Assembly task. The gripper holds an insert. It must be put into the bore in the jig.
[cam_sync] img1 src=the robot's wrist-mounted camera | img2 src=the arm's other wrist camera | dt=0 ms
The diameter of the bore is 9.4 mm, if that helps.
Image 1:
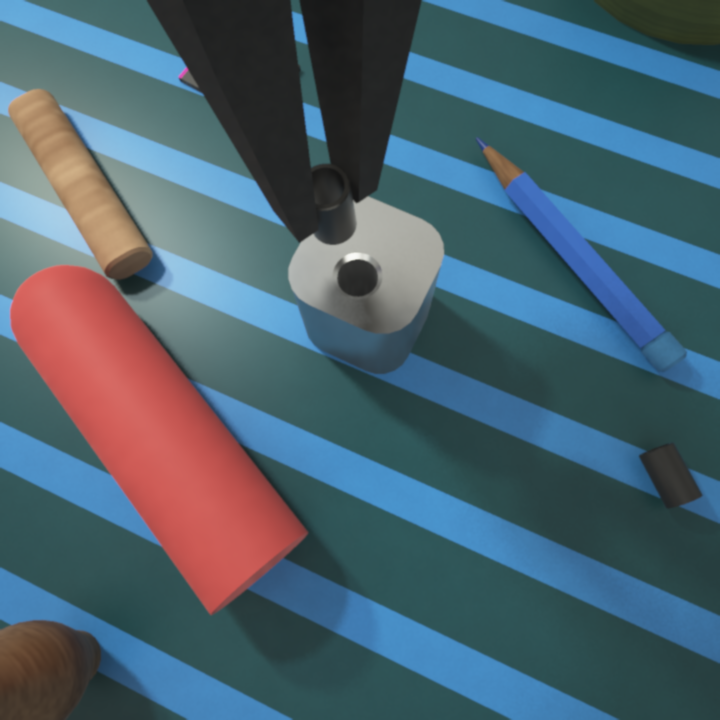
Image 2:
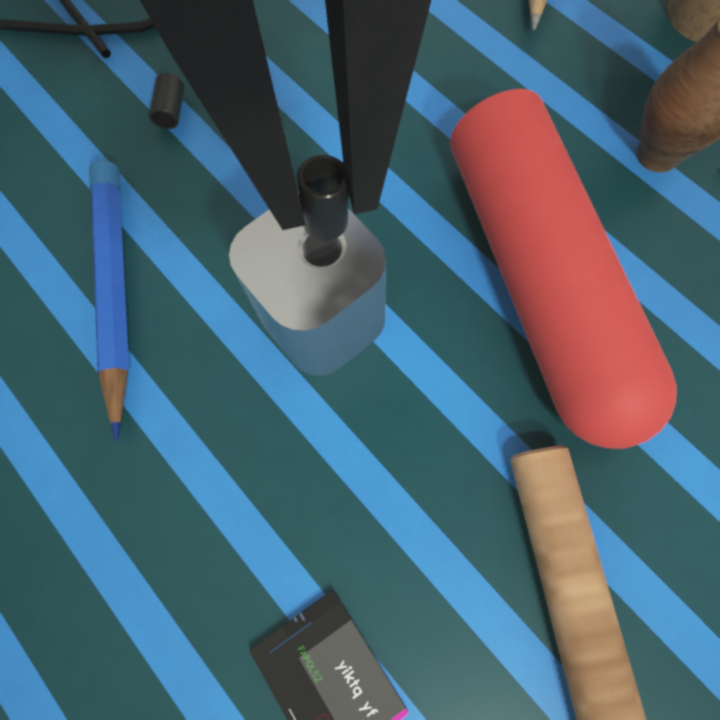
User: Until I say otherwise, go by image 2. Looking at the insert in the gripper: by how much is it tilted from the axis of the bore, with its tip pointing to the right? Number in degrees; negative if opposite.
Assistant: -4

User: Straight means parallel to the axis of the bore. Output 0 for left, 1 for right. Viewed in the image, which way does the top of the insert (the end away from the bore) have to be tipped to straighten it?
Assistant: 0

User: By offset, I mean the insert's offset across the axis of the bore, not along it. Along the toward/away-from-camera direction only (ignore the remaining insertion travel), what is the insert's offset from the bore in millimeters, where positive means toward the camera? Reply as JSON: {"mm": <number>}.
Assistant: {"mm": 4.9}

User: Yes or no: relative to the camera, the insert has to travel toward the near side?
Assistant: No

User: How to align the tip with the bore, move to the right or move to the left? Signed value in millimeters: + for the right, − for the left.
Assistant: -1.7

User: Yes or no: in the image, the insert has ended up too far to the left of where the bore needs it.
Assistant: No

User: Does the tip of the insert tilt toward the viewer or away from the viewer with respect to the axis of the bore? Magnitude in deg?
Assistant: 0°
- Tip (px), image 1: [333, 223]
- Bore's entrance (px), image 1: [357, 275]
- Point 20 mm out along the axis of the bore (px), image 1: [354, 233]
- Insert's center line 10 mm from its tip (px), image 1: [327, 198]
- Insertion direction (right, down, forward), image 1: [0.02, 0.28, 0.96]
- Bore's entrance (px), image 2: [321, 246]
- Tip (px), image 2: [325, 220]
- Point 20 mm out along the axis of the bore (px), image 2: [311, 196]
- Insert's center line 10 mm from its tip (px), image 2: [323, 189]
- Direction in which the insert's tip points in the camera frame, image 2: [-0.03, 0.33, 0.94]
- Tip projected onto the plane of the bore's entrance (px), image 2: [332, 263]
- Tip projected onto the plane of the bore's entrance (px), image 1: [338, 263]

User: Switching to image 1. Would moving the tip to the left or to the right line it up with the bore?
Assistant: Right
